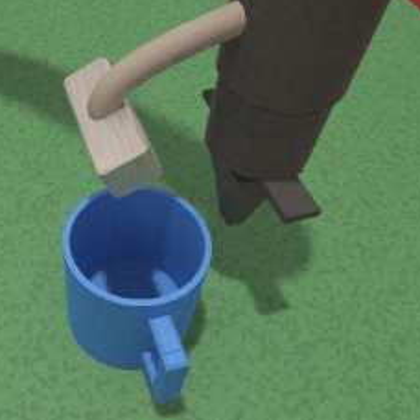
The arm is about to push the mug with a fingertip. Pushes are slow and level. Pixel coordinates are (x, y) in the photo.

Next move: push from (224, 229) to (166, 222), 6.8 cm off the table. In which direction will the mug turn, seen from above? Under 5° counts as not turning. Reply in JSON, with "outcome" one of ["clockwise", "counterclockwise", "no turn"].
{"outcome": "counterclockwise"}
